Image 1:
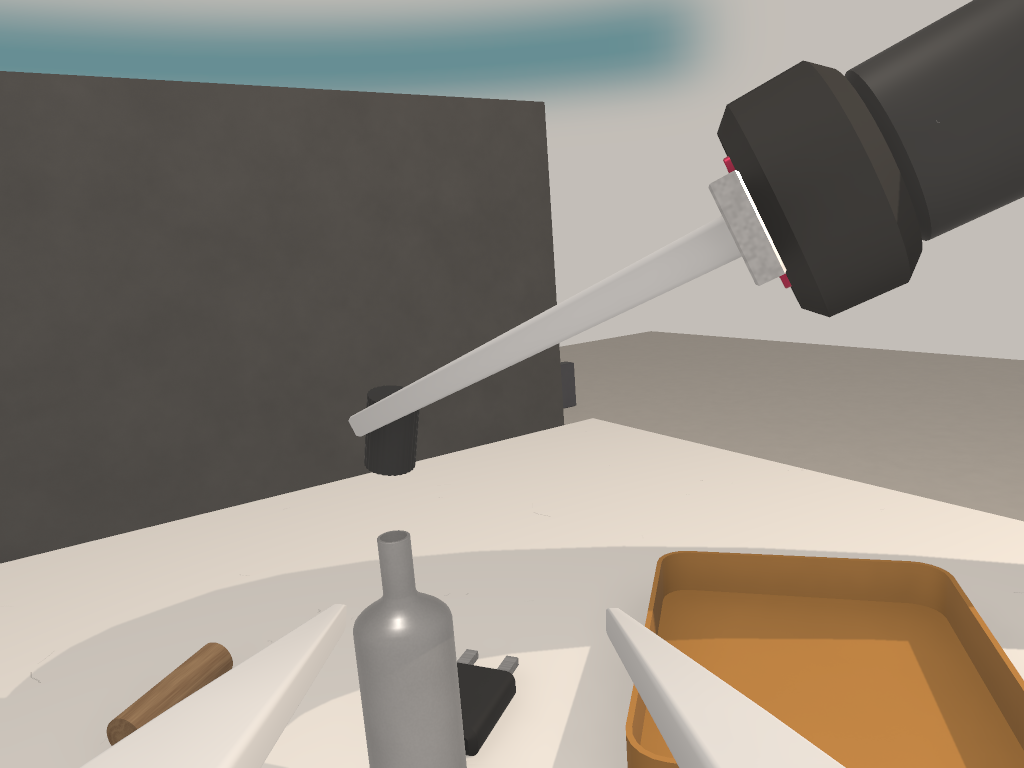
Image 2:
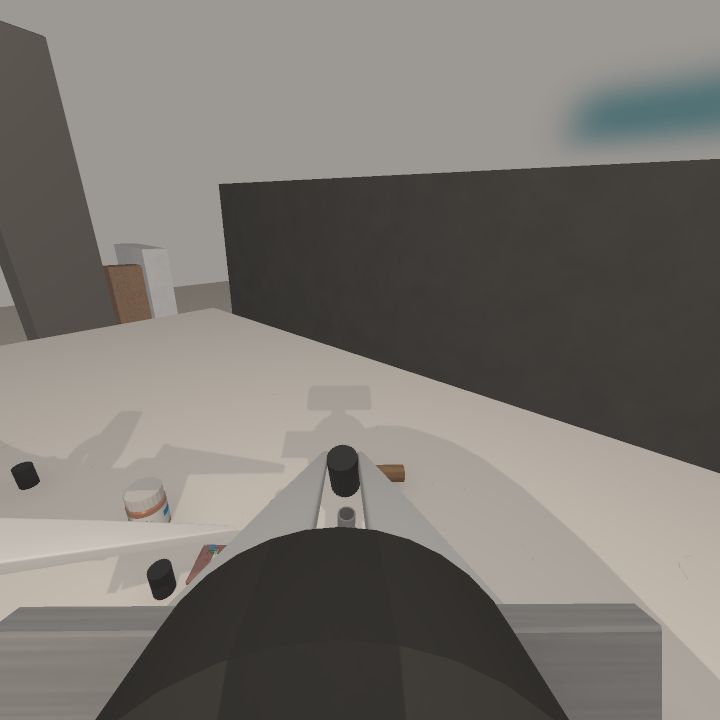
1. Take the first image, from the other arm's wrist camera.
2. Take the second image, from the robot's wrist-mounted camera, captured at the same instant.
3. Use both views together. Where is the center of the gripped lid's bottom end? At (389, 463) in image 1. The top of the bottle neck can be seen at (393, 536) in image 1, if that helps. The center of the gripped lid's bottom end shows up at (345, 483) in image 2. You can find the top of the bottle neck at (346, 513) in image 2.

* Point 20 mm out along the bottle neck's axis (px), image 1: (387, 479)
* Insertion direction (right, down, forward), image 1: [0.07, 0.98, 0.19]
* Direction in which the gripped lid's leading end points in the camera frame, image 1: [-0.11, 0.93, 0.35]
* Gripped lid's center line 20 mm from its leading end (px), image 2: (342, 462)
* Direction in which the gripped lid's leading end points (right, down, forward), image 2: [0.06, 0.81, 0.58]
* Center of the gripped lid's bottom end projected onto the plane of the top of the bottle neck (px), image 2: (344, 517)
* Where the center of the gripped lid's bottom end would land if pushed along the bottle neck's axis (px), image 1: (398, 538)
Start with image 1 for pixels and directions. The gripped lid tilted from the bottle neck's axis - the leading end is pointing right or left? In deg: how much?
Left, 8.4°
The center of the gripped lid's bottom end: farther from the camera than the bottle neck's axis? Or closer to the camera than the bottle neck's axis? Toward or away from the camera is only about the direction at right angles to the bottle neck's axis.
Closer
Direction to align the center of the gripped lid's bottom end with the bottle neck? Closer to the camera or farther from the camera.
Farther
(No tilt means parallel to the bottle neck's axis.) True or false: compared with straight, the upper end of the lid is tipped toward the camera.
True
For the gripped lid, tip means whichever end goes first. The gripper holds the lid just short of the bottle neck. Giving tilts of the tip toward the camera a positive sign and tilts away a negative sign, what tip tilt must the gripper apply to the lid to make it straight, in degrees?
+12.0°
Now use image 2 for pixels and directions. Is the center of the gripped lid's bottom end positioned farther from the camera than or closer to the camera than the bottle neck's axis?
Closer
